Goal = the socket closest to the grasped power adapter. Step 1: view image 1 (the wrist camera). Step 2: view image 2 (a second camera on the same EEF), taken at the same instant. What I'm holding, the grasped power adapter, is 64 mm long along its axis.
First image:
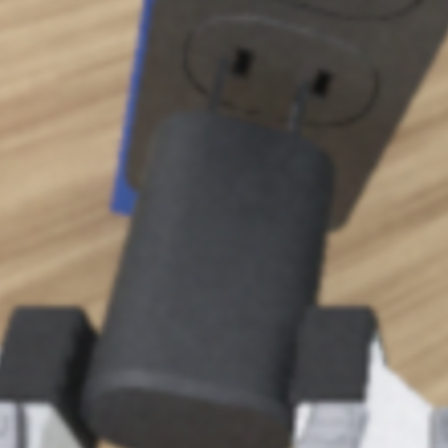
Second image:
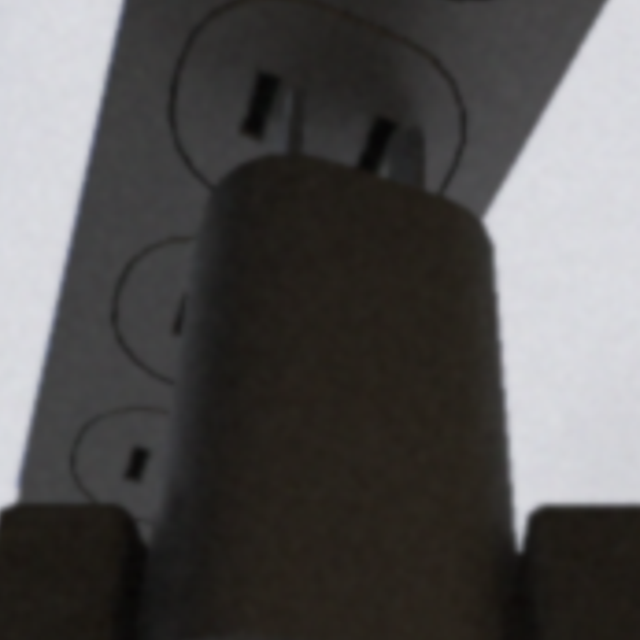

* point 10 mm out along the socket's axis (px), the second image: (315, 181)
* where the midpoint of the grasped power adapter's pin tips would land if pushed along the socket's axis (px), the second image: (349, 123)
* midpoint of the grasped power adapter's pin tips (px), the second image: (349, 128)
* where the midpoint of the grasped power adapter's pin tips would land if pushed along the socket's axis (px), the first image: (263, 77)
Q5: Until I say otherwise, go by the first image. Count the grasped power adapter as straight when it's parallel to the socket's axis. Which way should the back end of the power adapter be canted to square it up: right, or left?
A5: It should be canted right.
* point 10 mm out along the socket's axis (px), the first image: (274, 126)
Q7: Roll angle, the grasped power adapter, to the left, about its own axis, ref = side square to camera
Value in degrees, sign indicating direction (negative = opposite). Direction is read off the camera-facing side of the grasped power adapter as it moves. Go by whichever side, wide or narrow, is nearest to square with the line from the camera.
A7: -3
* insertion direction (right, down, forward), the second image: [-0.02, -0.75, 0.66]
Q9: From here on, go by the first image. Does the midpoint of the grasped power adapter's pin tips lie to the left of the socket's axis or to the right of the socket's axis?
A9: left
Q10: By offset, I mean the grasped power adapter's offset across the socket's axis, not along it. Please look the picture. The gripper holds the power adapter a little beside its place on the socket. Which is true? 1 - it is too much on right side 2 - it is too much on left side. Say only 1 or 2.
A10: 2
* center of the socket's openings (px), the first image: (282, 75)
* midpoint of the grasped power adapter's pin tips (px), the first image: (262, 81)
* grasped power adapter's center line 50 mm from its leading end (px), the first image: (208, 340)
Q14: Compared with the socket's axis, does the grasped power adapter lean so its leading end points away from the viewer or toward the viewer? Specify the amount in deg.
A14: away, 9 degrees
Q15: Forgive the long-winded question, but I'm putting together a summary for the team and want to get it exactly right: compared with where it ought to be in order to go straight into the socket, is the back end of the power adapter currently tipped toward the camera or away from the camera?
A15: Toward
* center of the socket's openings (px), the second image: (318, 128)
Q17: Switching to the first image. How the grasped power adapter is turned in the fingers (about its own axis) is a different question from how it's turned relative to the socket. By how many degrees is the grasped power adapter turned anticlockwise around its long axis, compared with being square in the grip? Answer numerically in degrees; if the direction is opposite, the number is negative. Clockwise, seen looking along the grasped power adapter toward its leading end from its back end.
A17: -22
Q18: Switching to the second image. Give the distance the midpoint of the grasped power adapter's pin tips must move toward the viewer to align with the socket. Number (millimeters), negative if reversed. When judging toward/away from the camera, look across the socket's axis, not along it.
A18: -1
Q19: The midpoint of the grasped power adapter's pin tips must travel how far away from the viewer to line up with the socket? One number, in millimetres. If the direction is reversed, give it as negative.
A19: 1
